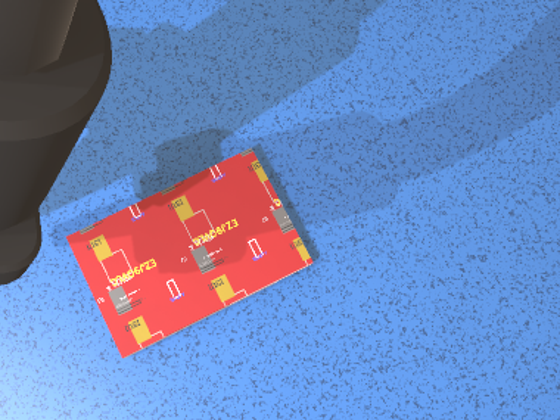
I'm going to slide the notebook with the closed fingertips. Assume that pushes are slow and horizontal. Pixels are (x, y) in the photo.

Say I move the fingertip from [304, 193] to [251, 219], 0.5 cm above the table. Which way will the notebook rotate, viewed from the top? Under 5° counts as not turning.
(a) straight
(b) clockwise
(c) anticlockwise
a
